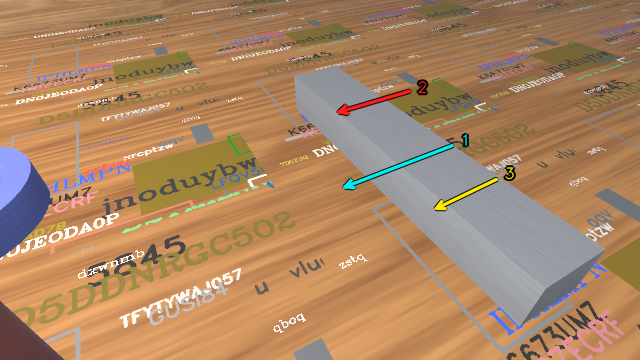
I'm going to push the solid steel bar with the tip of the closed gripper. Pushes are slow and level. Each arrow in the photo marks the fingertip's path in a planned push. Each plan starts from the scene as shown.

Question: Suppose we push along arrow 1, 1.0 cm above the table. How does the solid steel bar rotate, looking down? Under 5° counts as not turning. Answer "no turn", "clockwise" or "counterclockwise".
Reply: clockwise

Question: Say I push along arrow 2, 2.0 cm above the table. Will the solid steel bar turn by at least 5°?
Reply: Yes.

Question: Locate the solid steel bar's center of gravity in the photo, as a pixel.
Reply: (398, 154)
